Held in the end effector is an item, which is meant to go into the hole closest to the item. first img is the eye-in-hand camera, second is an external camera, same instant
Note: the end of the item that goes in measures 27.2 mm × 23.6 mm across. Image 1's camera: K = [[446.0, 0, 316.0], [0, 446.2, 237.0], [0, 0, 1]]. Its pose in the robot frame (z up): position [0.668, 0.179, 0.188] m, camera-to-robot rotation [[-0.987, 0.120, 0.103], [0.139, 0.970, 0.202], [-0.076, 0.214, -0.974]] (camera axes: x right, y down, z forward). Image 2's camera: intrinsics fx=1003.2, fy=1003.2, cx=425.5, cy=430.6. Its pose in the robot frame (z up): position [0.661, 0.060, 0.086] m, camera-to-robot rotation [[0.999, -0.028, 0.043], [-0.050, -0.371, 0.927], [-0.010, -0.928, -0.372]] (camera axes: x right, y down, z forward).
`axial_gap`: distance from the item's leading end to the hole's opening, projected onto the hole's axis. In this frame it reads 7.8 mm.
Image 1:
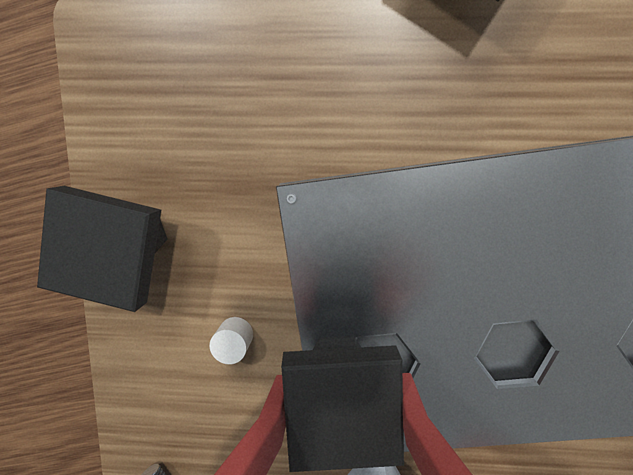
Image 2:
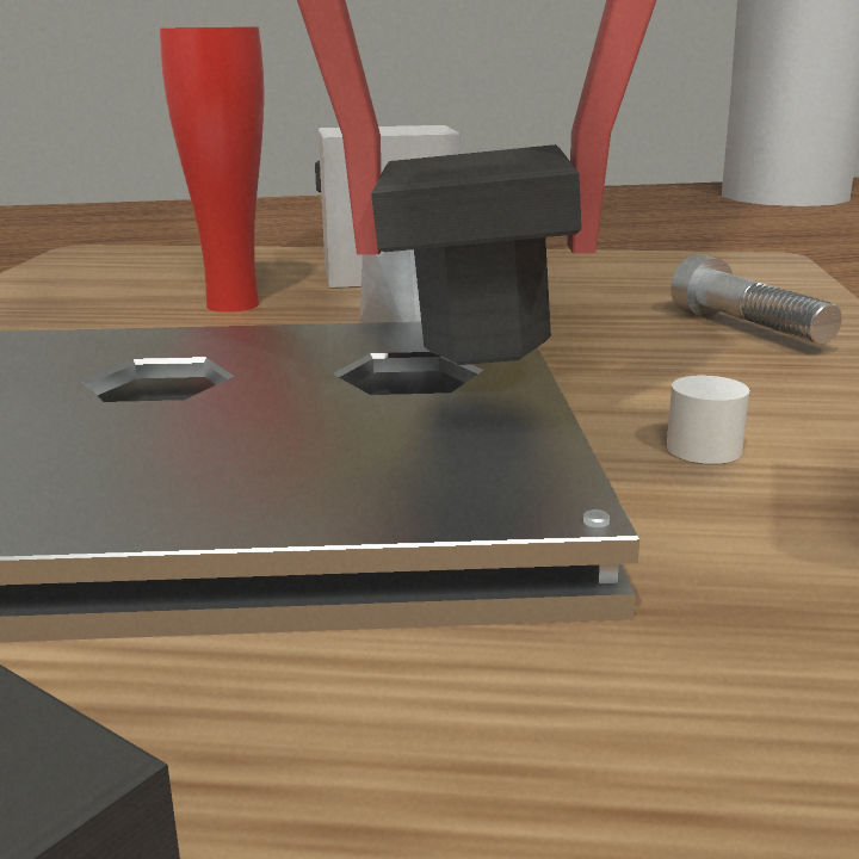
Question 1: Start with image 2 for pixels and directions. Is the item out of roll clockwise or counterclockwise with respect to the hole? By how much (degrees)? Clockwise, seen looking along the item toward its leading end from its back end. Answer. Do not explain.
clockwise, 5 degrees
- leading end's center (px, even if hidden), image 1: [337, 362]
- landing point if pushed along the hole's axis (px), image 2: [487, 381]
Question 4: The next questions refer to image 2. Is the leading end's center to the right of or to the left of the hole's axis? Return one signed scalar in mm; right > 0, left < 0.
17.4
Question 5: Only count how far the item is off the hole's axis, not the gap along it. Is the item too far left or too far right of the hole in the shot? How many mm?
Right, 17.4 mm
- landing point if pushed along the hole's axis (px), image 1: [338, 353]
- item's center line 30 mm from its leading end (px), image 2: [476, 206]
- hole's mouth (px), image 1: [380, 367]
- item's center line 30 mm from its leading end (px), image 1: [342, 404]
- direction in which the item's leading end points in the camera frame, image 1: [-0.01, -0.20, 0.98]
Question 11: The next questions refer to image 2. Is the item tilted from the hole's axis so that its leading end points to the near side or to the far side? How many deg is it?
0 degrees
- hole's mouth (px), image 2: [408, 371]
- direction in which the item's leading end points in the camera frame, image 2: [0.10, 0.92, 0.38]
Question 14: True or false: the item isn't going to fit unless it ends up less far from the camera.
False
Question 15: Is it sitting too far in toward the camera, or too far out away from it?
Too far in toward the camera
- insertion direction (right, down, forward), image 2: [0.01, 0.93, 0.37]
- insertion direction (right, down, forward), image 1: [0.08, -0.21, 0.97]
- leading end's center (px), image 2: [487, 347]
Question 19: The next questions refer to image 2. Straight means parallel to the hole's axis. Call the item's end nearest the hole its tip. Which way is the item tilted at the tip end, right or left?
Right
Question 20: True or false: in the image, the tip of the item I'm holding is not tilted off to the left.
True
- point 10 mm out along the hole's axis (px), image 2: [407, 328]
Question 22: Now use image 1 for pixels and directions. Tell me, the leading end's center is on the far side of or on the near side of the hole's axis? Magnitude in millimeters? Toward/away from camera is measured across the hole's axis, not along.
near side, 6.5 mm
